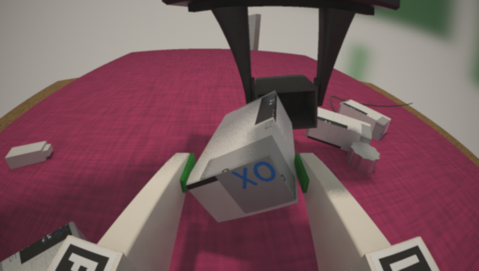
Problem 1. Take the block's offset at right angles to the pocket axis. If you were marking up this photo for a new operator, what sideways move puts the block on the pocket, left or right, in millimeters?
Right, 21.0 mm
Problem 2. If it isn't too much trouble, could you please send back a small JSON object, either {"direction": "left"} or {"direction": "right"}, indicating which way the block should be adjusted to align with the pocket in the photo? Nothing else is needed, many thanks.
{"direction": "right"}
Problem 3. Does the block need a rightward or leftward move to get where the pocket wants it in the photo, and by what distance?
Rightward, 21.0 mm
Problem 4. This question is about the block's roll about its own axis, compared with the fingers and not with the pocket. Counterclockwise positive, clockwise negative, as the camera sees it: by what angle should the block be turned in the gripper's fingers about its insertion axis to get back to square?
-30.1°
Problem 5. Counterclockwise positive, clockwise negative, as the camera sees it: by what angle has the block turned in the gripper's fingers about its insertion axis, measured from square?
30.1°
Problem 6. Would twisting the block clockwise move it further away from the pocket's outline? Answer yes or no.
No
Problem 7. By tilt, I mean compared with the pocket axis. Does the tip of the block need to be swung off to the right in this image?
No.
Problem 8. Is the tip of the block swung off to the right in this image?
Yes.
